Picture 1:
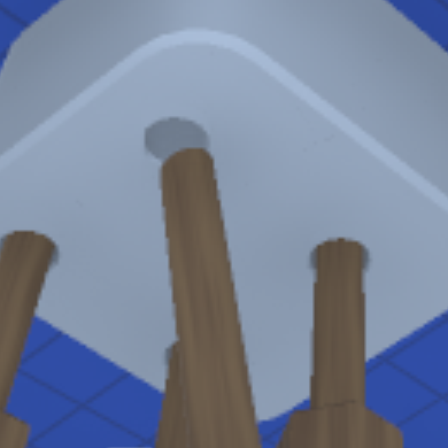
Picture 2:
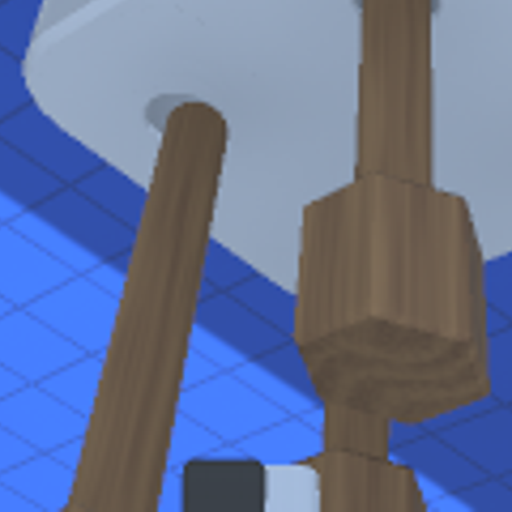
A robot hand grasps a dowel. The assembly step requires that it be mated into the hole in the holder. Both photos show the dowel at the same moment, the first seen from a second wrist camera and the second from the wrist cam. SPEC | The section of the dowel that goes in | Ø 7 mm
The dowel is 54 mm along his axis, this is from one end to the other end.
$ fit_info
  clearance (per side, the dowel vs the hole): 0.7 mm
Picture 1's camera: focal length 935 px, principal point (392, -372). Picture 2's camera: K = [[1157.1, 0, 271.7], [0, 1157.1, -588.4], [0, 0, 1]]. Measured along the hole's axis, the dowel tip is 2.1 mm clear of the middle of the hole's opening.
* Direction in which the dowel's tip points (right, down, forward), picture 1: [-0.31, -0.35, 0.88]
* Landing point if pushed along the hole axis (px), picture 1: (189, 154)
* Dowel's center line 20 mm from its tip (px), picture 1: (207, 320)
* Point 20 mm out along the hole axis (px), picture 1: (144, 297)
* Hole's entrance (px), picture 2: (182, 120)
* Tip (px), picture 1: (186, 168)
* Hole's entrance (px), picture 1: (175, 143)

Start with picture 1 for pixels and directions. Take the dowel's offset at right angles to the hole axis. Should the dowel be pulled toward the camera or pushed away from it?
pulled

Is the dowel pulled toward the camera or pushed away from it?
pushed
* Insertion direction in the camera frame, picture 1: [-0.04, -0.36, 0.93]

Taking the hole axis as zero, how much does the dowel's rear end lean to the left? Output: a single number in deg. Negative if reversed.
-16

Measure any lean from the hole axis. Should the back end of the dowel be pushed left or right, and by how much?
Left, 16°
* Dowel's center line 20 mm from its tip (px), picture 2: (160, 294)
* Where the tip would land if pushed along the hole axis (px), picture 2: (200, 111)
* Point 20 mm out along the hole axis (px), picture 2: (145, 320)
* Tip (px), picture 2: (196, 129)
